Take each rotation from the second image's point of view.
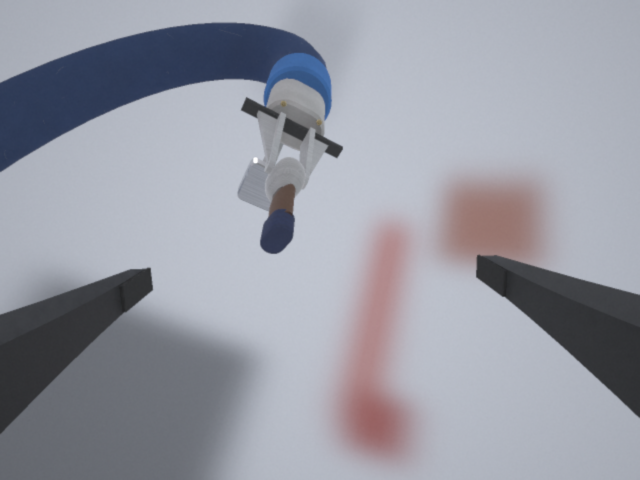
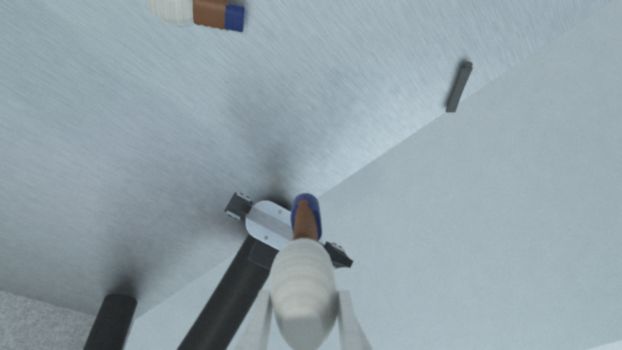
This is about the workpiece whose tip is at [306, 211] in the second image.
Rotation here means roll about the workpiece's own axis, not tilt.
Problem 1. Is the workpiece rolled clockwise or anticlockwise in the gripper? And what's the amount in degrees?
8.6 degrees anticlockwise
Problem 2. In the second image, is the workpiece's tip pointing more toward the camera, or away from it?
Away
